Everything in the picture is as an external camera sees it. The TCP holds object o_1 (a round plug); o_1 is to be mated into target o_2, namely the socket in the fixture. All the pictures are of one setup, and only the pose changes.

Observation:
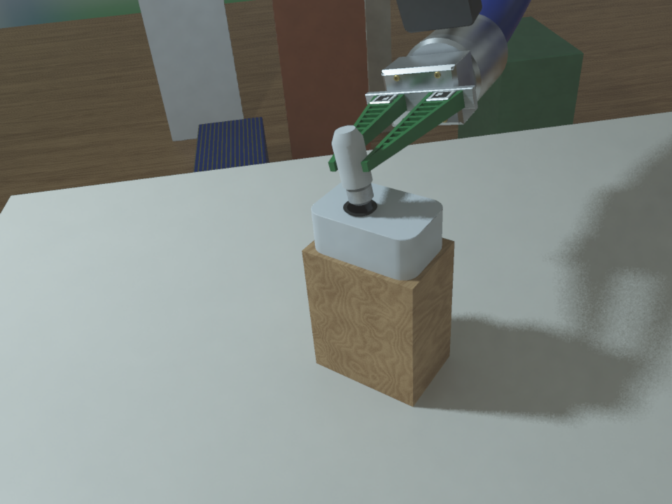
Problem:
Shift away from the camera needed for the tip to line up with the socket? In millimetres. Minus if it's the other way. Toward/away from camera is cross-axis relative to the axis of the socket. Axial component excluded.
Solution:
+3

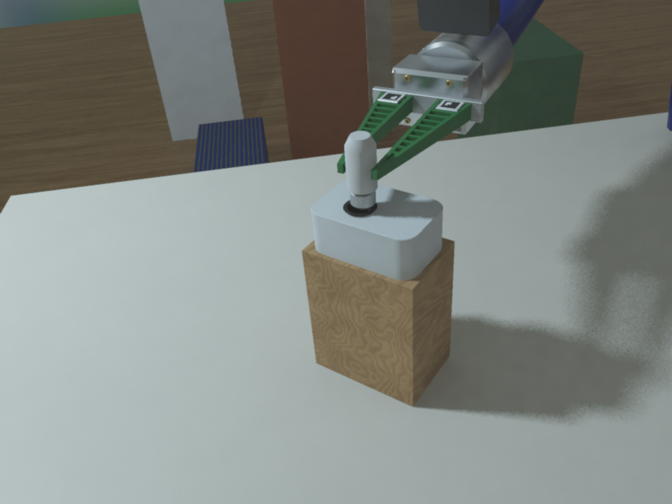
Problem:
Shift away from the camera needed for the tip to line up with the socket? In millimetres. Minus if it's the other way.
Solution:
+1

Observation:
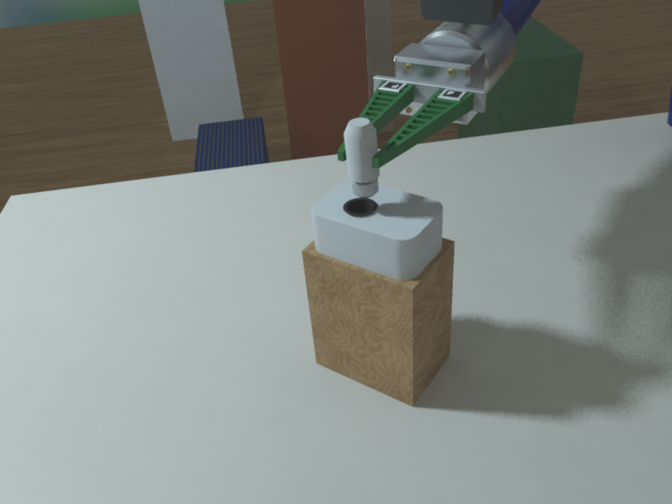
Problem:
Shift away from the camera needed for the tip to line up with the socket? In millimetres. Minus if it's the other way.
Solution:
+2

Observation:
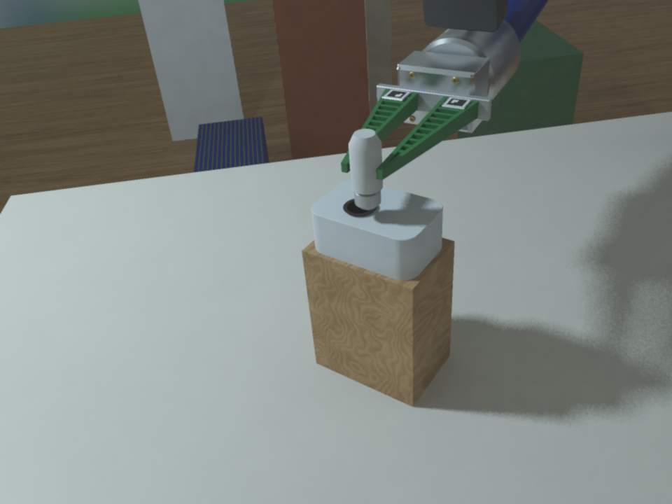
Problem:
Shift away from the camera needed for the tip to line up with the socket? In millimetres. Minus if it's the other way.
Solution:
+11

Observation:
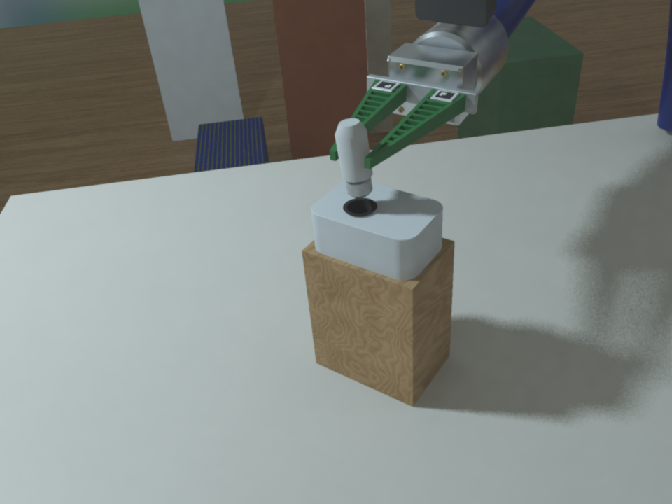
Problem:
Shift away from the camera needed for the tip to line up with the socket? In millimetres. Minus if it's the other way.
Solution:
-2

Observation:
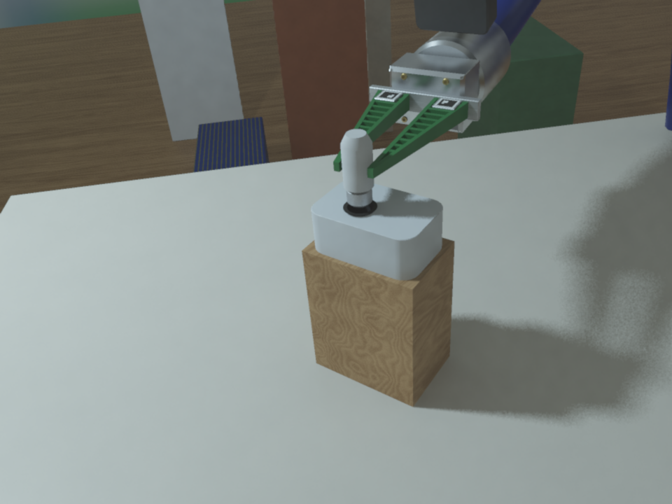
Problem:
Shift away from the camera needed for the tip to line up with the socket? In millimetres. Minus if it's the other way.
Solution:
0

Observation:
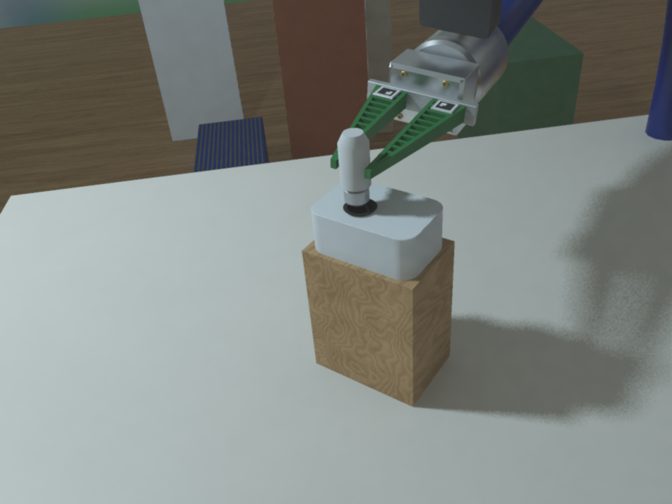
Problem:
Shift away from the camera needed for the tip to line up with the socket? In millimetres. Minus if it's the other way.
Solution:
-1

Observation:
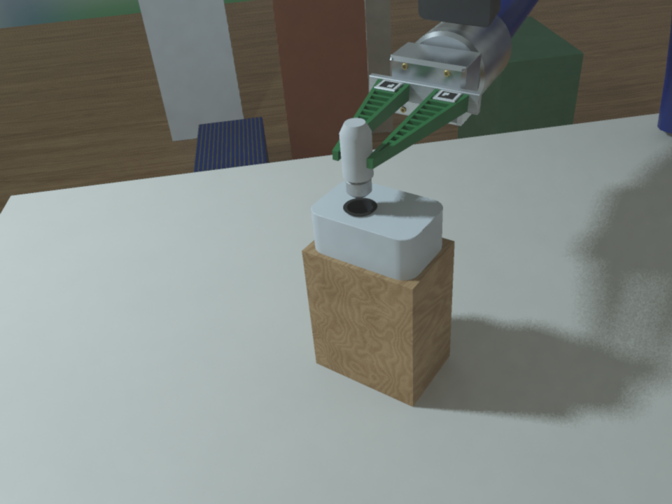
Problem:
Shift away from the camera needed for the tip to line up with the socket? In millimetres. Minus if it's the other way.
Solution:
0
